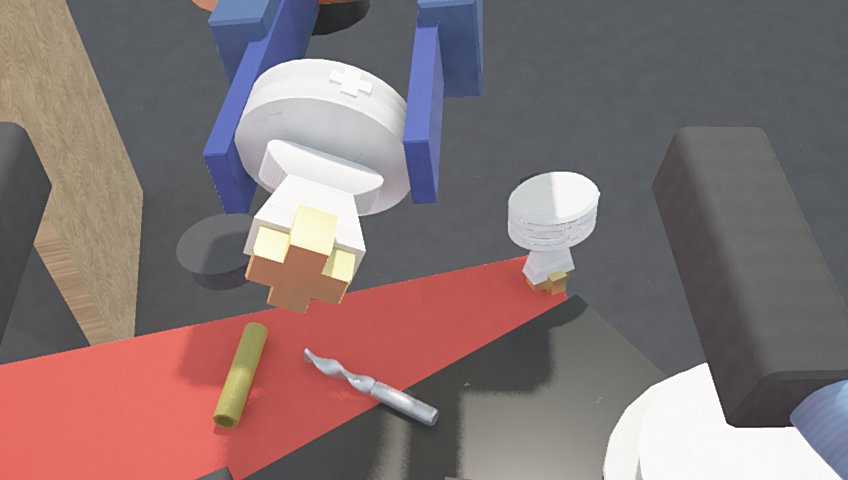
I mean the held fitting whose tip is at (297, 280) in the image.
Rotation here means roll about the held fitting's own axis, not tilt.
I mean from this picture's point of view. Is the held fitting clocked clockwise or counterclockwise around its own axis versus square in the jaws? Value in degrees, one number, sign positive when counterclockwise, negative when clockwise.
-28
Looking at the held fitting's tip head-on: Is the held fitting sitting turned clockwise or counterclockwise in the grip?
clockwise
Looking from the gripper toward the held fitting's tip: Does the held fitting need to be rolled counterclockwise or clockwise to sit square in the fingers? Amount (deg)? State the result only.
28° clockwise
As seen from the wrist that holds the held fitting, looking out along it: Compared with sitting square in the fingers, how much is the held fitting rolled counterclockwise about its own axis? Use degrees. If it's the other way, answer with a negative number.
28
